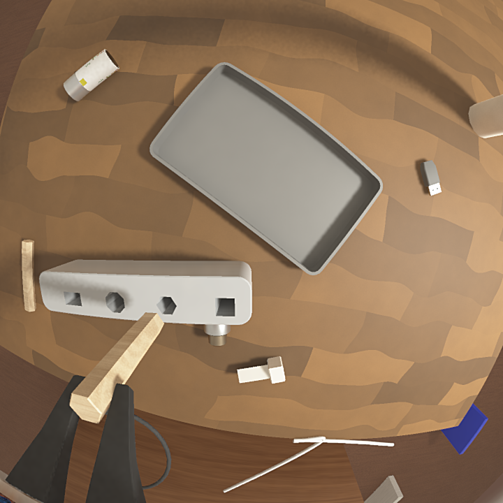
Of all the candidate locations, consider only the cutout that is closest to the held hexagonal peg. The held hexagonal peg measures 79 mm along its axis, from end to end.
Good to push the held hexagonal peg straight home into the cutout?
Yes. It's lined up and straight, so slide it straight in.

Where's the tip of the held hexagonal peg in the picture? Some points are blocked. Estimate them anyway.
(152, 322)

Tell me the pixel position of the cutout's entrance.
(166, 305)

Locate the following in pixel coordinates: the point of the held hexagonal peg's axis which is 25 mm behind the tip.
(136, 341)

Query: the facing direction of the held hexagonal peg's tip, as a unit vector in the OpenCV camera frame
[0.00, -0.17, 0.99]

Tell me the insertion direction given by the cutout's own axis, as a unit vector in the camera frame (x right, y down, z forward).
[0.00, -0.17, 0.99]

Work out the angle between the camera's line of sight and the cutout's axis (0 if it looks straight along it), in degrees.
28°

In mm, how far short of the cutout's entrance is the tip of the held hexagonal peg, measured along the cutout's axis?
28.0 mm

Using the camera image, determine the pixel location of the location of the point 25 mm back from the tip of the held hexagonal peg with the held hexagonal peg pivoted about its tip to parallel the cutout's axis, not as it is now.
(136, 341)

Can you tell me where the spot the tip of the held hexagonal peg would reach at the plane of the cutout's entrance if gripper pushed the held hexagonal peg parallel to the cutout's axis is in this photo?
(166, 305)
